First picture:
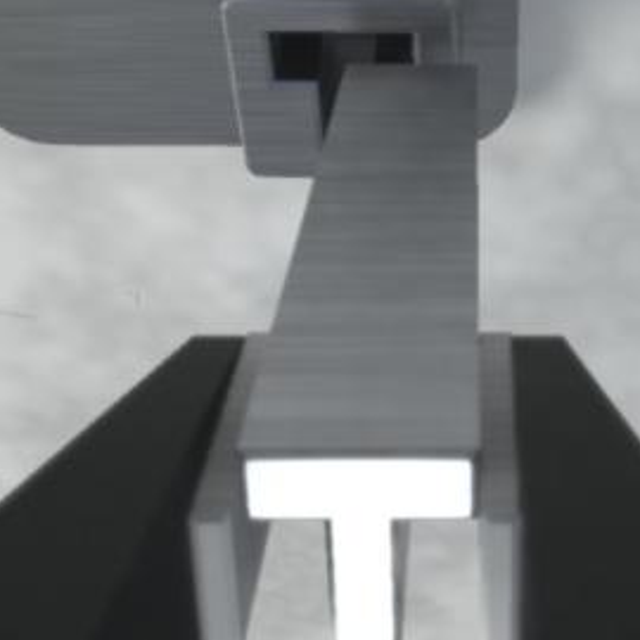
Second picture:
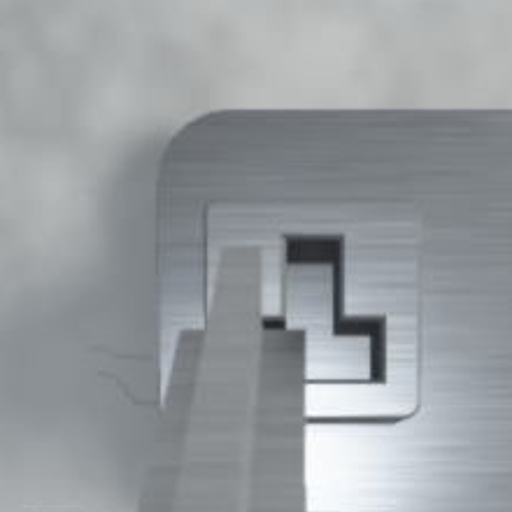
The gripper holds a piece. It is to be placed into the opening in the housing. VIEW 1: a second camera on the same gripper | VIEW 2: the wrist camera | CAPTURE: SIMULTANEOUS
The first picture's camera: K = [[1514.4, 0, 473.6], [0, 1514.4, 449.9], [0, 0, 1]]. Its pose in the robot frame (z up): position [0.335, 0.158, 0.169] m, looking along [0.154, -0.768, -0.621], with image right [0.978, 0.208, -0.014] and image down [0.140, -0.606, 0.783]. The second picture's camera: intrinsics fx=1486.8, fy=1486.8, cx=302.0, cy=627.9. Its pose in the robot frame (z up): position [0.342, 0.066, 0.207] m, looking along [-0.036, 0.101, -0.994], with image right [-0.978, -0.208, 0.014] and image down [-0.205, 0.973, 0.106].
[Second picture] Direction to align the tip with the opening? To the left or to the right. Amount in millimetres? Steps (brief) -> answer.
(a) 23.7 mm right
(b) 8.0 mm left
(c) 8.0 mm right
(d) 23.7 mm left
Tip at (242, 308), opening at (312, 309)
Gap along the axis ≈ 6.1 mm
Pushed straight in, it lands at (244, 314)
Its miss has a component of 68.6 px to the left
Scale that way ≈ 8.57 px/mm
Offset = 68.6 / 8.57 = 8.0 mm
So: c

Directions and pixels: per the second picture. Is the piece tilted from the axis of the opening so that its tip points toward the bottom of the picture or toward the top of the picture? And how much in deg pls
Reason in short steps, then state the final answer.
Tip at (242, 308)
50 mm back along its center line: (221, 485)
If it were straight, that would be at (226, 240)
The difference has a component of 241.1 px toward the bottom of the picture
At about 12.48 px/mm, that's 241.1 / 12.48 = 19.3 mm
Its rear end leans asin(19.3 / 50) = 23° that way, so its tip points toward the top of the picture
So: 23 degrees up

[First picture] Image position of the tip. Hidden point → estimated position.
(413, 126)

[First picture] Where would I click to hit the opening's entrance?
(344, 95)

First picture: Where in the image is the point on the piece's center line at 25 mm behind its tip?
(404, 203)

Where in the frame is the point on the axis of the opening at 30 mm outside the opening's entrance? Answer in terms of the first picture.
(325, 284)

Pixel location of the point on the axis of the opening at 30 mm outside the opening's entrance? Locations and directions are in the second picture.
(319, 276)

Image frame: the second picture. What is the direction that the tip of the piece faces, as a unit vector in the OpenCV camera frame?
[0.00, -0.48, 0.88]

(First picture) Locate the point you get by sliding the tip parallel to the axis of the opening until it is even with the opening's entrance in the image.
(415, 91)

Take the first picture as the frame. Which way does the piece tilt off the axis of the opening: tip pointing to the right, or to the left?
right
